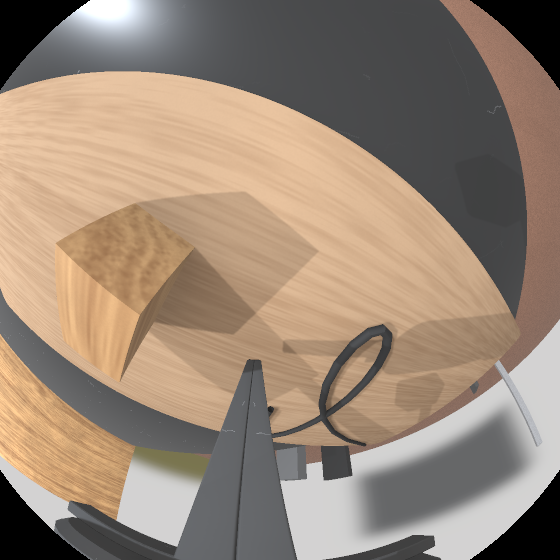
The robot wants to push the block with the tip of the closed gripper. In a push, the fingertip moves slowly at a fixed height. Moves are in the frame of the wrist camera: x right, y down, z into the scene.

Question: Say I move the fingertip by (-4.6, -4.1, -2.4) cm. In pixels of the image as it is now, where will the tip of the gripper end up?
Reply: (143, 286)

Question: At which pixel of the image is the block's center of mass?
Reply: (118, 297)

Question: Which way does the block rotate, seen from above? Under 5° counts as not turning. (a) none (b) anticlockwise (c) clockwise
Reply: b
